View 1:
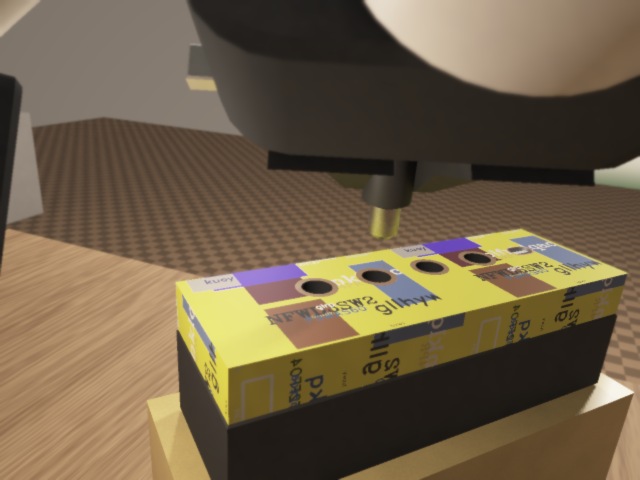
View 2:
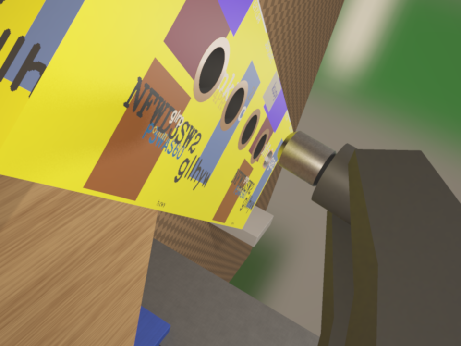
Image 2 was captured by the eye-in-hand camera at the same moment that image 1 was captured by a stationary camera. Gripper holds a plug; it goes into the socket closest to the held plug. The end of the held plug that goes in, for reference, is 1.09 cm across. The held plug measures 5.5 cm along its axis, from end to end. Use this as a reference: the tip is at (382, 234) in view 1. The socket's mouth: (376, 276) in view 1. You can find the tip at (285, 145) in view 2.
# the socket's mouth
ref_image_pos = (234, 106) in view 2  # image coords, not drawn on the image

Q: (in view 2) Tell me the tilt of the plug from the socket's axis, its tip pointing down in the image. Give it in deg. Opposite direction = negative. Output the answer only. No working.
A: -5.4
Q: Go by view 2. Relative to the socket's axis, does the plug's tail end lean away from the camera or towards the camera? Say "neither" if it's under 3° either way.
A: Towards
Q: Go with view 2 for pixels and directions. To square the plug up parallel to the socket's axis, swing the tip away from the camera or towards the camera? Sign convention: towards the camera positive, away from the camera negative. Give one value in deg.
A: 4.6
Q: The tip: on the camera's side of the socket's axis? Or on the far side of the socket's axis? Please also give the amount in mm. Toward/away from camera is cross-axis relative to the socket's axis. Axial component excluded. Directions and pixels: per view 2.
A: Camera's side, 3.5 mm
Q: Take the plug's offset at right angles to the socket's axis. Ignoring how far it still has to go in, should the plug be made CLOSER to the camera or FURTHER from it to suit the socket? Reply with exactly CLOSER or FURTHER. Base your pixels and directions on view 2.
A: FURTHER
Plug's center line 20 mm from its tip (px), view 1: (388, 182)
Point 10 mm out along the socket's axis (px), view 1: (378, 252)
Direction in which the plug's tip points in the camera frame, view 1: [-0.05, 0.88, 0.48]
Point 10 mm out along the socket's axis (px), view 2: (264, 120)
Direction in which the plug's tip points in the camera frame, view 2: [-0.79, -0.52, 0.34]
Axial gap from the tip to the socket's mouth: 19.1 mm
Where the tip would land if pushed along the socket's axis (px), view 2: (225, 116)
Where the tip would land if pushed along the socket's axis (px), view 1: (377, 282)
